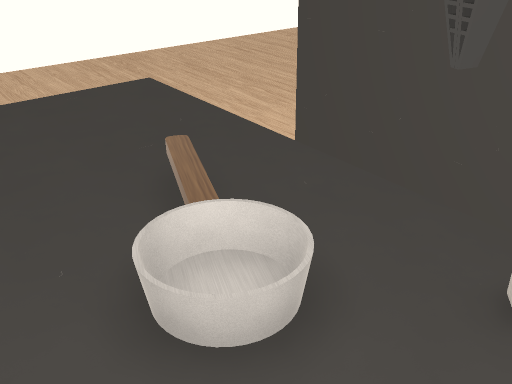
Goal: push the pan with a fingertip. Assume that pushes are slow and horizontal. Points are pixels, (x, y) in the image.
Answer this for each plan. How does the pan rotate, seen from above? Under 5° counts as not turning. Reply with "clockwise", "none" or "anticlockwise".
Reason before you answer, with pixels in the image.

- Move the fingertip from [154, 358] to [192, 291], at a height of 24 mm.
Center of mass: [219, 260]
Looking along the push, its line passes 2 mm left of the center of mass.
That leaves almost no lever to turn it.
Answer: none
